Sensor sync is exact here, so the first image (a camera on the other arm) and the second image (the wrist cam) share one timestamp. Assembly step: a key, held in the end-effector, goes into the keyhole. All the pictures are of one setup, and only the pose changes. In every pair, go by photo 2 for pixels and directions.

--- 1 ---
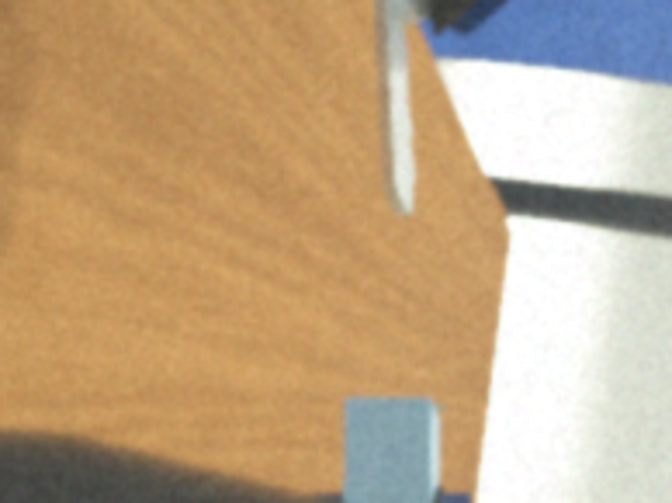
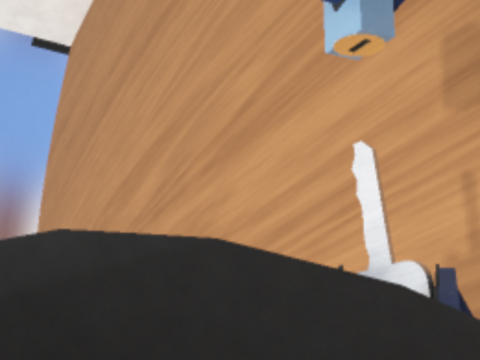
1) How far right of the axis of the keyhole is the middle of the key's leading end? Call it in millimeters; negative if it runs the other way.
-1
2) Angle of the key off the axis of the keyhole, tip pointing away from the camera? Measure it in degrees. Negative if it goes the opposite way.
1

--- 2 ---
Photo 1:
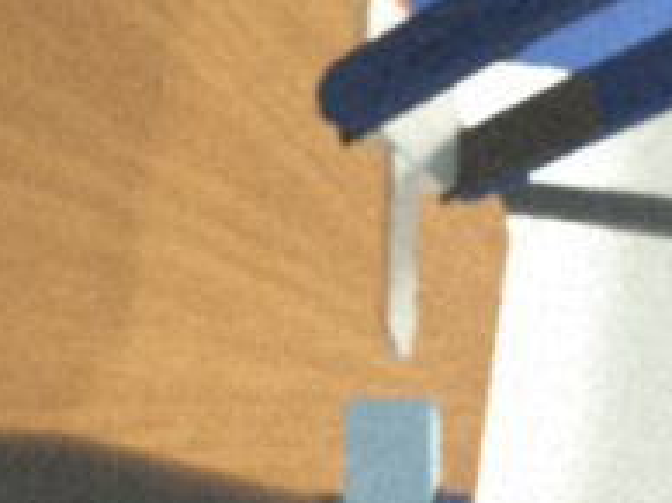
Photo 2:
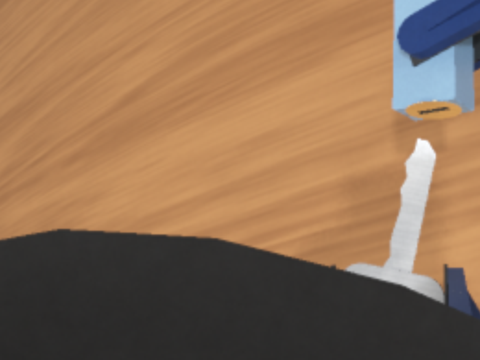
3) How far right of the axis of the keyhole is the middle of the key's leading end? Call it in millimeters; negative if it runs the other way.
-3
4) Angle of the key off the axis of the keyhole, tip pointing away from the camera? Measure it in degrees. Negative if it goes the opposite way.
-7

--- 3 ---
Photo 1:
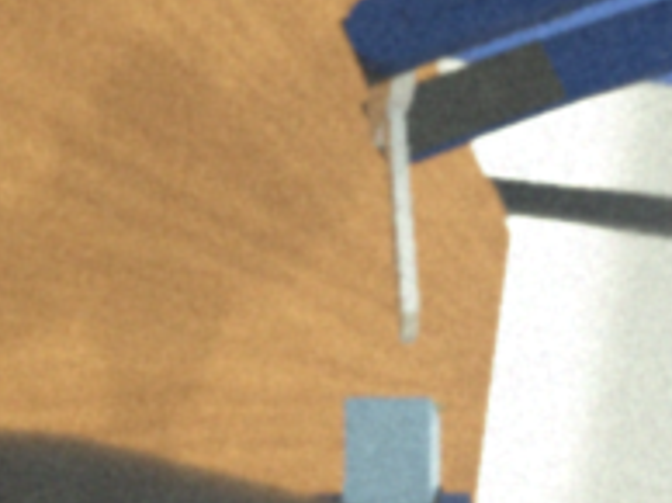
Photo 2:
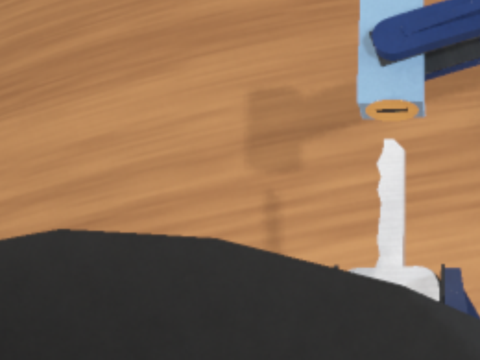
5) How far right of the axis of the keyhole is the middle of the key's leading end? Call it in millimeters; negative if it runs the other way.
-1
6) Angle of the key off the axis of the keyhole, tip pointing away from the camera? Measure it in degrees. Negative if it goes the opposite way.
-5
